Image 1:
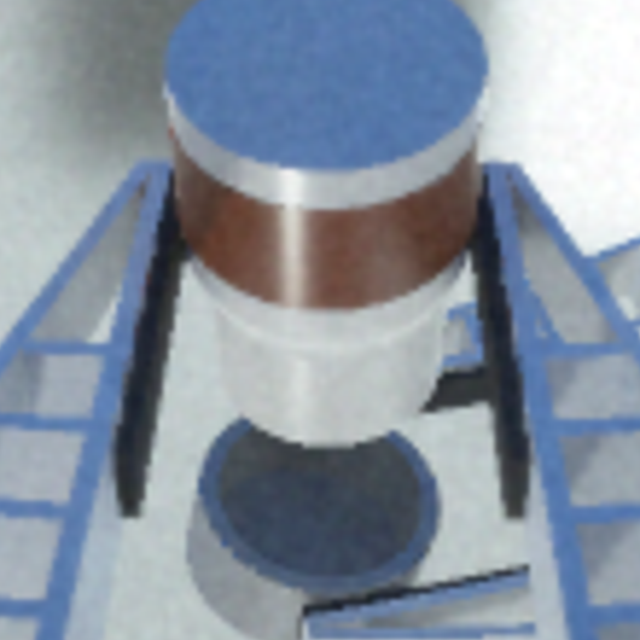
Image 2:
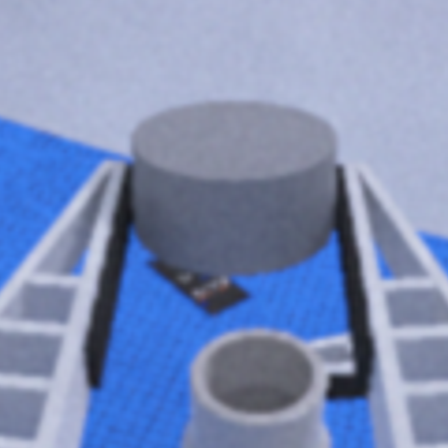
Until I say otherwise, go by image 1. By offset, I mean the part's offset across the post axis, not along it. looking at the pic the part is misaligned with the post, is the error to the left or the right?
to the left
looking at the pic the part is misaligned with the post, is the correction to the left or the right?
to the right
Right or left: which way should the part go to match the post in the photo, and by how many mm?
Right, 1 mm
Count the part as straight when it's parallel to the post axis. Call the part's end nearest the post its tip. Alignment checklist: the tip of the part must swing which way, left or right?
left
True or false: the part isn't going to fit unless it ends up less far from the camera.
True
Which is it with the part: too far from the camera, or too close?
Too far from the camera, 4 mm.
